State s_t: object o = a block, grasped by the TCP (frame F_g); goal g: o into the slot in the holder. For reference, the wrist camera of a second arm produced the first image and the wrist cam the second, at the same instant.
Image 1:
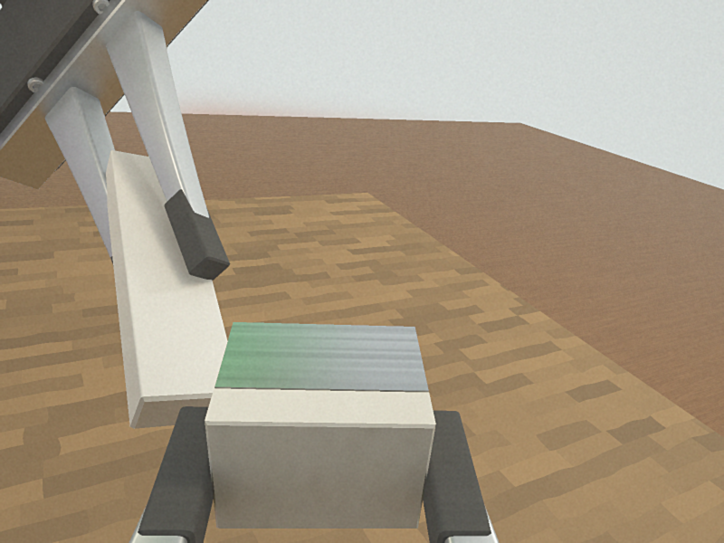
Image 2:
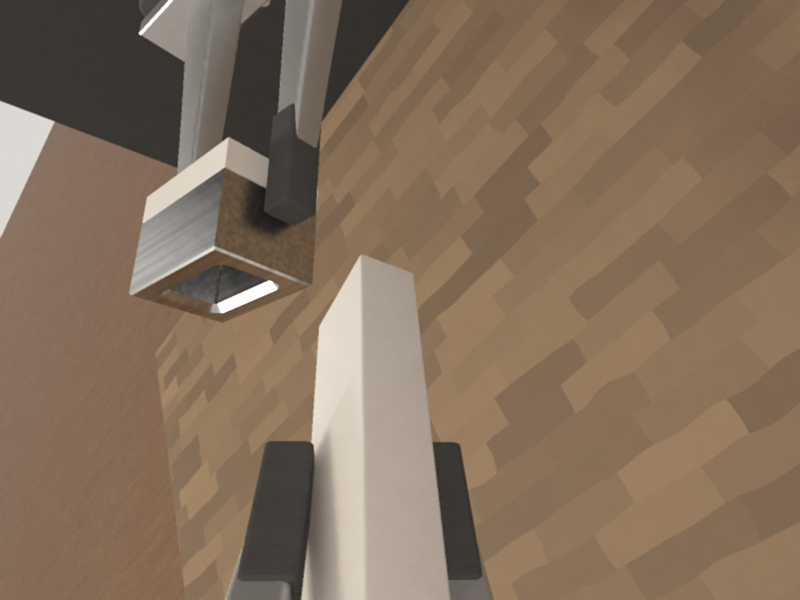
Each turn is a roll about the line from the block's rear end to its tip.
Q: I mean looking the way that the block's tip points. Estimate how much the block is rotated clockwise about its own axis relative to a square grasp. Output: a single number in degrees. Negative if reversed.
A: 24.3

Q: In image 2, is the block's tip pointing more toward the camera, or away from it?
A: away
